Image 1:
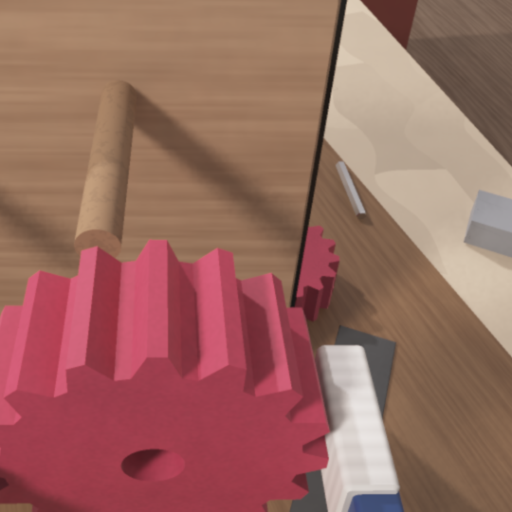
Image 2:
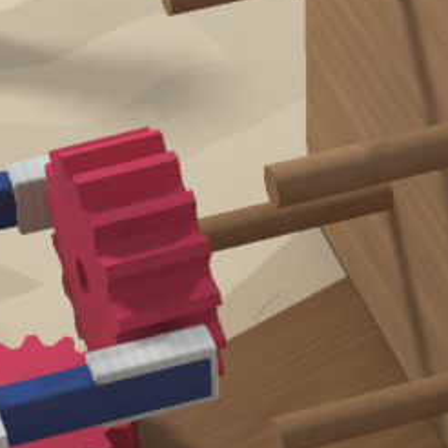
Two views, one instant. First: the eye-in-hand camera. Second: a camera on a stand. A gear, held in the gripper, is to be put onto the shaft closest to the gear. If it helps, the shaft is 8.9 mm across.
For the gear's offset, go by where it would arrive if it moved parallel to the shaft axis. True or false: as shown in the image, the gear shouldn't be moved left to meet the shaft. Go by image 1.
False

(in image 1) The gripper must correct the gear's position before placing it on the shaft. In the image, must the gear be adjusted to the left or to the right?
To the left

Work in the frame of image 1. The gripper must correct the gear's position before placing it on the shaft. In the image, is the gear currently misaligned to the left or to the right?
To the right
